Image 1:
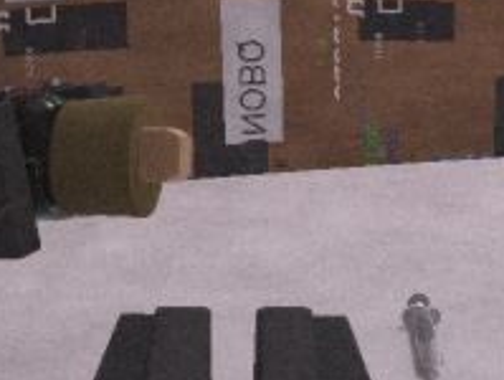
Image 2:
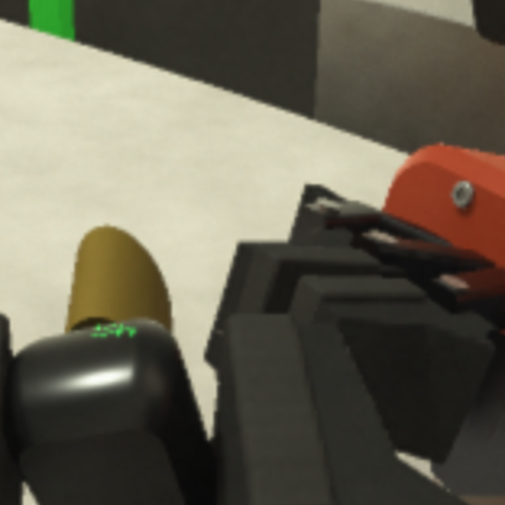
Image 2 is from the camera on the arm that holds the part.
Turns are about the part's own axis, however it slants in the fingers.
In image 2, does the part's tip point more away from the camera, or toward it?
Away

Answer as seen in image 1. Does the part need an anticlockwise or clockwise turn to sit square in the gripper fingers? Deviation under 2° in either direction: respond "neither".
Anticlockwise

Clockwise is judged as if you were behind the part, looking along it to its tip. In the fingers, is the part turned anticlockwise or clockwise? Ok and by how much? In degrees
Anticlockwise, 16.9°

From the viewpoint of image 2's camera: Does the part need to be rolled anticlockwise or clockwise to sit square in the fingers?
Clockwise
